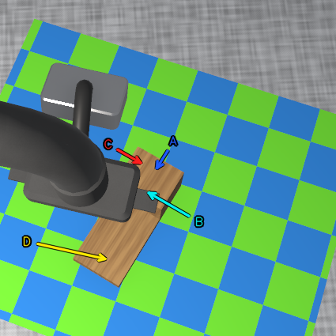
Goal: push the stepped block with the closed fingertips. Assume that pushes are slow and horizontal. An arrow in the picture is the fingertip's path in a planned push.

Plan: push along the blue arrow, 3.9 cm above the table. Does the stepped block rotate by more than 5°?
No.
